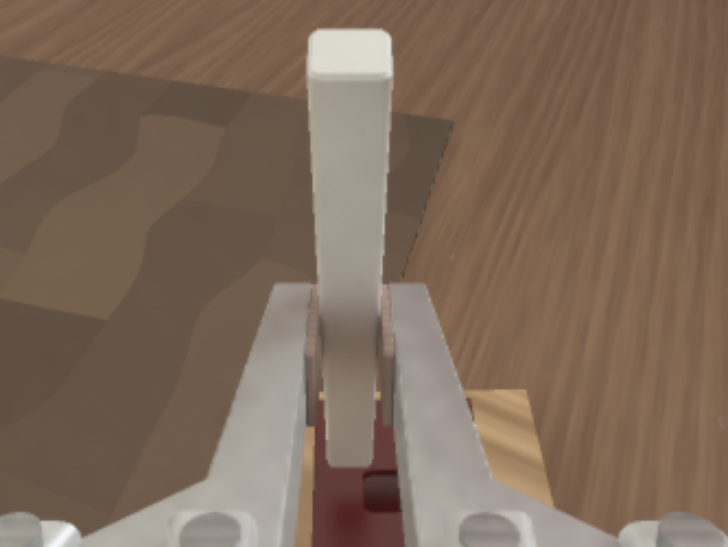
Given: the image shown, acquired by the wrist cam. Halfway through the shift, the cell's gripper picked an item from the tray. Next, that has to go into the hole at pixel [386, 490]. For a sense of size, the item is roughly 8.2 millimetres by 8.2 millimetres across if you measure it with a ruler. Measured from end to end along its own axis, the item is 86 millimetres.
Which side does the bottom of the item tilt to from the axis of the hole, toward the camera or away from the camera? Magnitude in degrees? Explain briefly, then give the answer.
Bottom at (349, 447)
50 mm back along its center line: (349, 280)
If it were straight, that would be at (349, 241)
The difference has a component of 35.8 px toward the camera
At about 4.85 px/mm, that's 35.8 / 4.85 = 7.4 mm
Its tail end leans asin(7.4 / 50) = 9° that way, so its bottom points away from the camera
Answer: Away, 9°
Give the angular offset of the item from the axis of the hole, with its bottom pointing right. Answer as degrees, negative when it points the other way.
0
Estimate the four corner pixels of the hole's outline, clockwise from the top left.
(362, 470), (408, 469), (411, 511), (363, 512)
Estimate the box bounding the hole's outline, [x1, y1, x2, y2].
[362, 469, 411, 512]
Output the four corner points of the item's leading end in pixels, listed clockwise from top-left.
(330, 429), (368, 429), (369, 466), (329, 466)
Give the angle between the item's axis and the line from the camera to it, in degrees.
26°
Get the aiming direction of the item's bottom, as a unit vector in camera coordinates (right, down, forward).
[0.00, 0.64, 0.77]
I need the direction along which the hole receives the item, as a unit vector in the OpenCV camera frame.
[0.00, 0.74, 0.67]
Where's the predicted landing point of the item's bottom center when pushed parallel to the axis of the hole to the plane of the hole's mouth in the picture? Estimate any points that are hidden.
(349, 482)
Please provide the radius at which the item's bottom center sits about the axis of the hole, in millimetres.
7.4 mm
